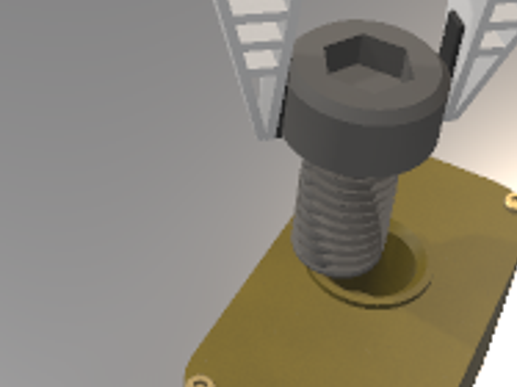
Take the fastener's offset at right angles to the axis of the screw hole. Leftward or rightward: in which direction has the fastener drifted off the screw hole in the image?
Leftward
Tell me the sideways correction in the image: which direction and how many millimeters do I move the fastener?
Right, 7.1 mm
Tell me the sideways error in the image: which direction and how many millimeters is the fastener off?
Left, 7.1 mm
